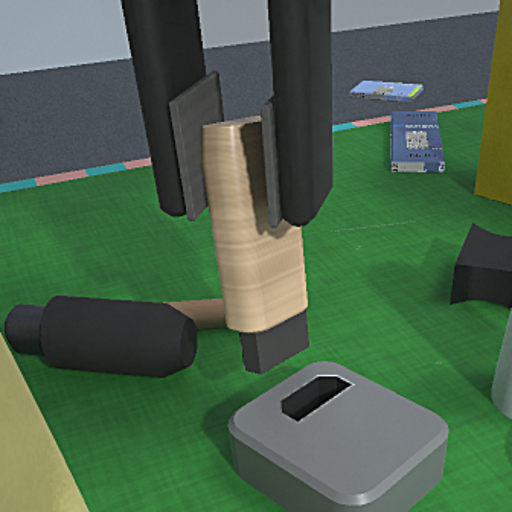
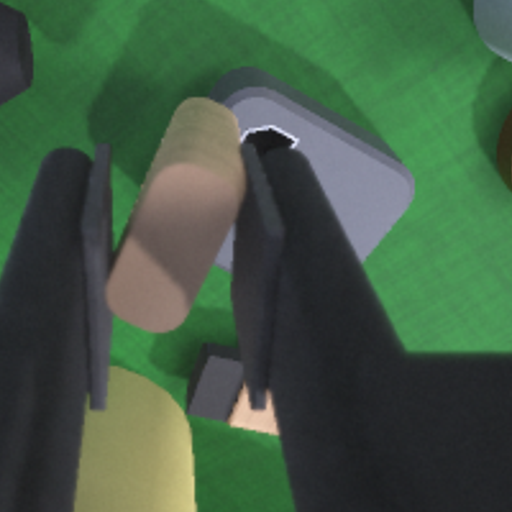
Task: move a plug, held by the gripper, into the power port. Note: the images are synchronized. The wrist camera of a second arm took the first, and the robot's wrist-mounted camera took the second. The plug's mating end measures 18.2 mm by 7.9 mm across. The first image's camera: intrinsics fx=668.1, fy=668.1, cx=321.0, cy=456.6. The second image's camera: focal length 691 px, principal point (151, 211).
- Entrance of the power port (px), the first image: (312, 395)
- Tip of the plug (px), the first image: (273, 357)
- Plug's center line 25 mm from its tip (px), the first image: (260, 253)
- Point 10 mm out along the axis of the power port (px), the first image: (311, 360)
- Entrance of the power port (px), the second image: (247, 171)
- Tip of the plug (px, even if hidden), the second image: (190, 149)
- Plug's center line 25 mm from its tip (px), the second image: (183, 186)
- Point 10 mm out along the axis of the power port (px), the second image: (255, 194)
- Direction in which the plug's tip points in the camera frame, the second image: [0.10, -0.29, 0.95]
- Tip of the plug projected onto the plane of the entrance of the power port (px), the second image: (189, 139)
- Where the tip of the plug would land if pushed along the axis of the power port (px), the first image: (275, 374)
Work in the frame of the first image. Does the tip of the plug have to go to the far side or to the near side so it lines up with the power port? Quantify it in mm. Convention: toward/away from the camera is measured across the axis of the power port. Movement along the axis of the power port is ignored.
9.3 mm to the near side
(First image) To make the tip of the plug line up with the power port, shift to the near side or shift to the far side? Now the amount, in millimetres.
9.3 mm to the near side
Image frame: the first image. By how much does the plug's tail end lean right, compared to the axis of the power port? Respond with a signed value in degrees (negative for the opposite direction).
-2
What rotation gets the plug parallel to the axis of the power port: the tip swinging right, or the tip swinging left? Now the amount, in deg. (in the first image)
2 deg left
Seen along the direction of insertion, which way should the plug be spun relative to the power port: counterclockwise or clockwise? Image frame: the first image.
It should be spun clockwise.
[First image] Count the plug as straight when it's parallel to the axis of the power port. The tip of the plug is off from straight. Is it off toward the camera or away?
toward
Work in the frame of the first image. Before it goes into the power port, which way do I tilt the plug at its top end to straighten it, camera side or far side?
Camera side
